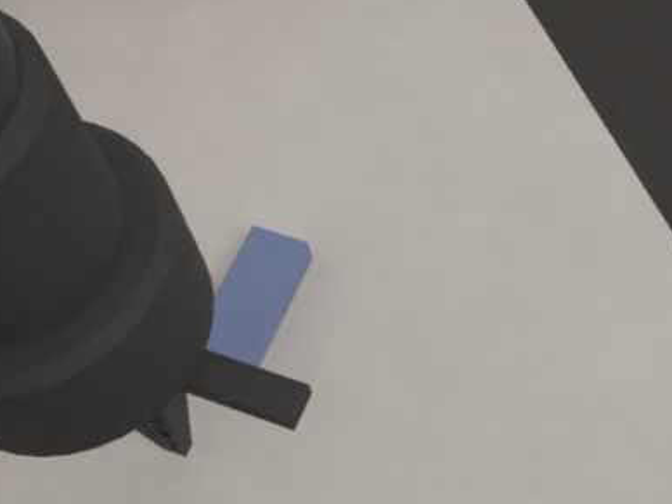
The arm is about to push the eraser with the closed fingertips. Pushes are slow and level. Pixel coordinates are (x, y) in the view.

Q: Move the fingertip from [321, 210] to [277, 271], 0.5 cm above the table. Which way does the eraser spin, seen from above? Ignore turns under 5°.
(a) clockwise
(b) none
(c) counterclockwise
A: b
